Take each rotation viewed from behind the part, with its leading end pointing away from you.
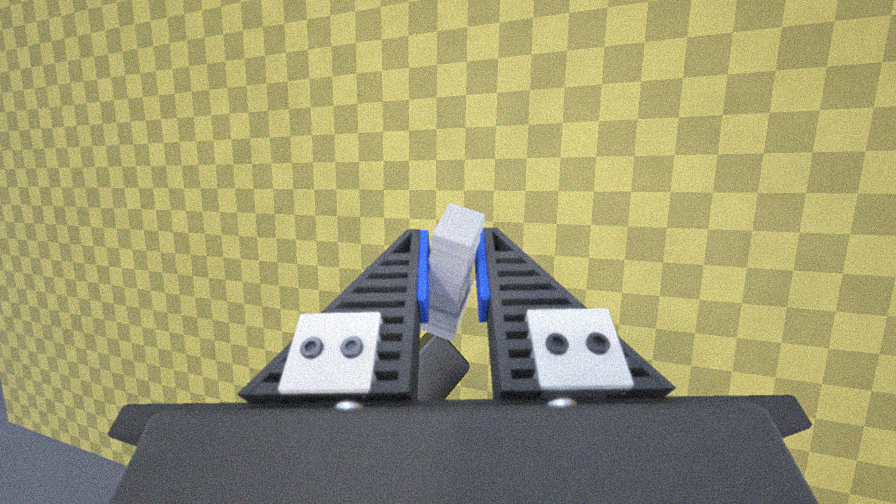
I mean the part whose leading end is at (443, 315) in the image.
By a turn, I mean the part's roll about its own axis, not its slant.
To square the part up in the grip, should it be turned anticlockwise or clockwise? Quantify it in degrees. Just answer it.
21° anticlockwise
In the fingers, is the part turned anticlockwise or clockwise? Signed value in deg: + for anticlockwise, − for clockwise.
-21
